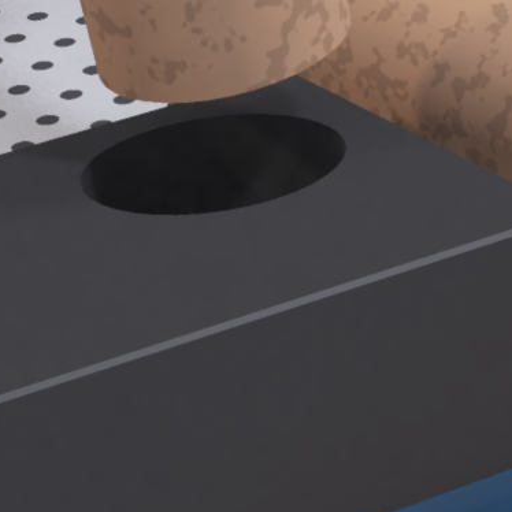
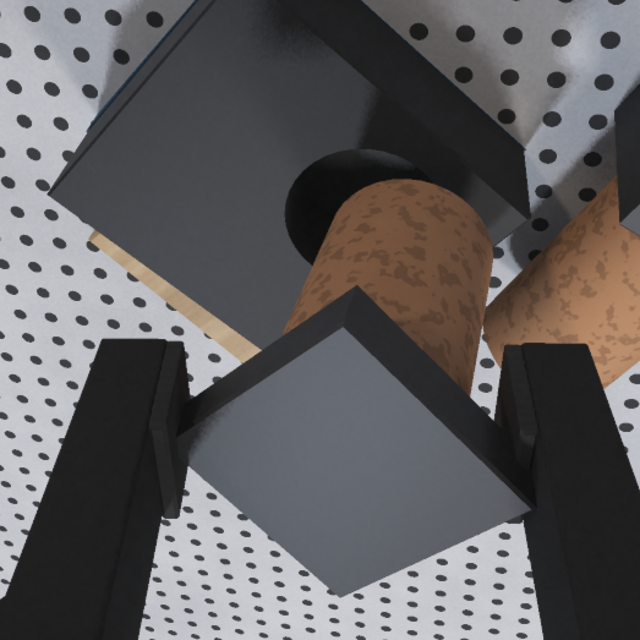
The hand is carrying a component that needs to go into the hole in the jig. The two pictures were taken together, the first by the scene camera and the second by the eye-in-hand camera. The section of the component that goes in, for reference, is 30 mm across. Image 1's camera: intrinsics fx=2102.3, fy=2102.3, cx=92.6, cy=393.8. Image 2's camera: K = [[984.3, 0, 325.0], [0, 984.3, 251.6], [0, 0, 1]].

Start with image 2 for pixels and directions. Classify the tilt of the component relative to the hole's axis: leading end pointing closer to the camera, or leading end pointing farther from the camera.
farther
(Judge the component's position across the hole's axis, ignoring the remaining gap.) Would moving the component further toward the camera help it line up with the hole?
No
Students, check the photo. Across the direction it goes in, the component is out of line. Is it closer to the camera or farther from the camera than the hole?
Closer
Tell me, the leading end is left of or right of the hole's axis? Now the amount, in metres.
right, 0.0089 m
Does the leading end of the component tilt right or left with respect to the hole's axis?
right
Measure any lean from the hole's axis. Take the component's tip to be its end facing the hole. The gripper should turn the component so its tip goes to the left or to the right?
So the tip goes to the left.
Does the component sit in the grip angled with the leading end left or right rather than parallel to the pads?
right
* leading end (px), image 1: [223, 42]
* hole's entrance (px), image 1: [212, 161]
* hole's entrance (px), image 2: [364, 220]
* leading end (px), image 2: [409, 252]
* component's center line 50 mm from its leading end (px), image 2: [351, 443]
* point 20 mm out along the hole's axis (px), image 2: [355, 282]
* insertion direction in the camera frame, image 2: [0.11, -0.57, 0.81]
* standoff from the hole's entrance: 0.0112 m
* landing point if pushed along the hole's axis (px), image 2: [411, 218]
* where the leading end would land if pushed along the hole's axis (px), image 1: [234, 133]
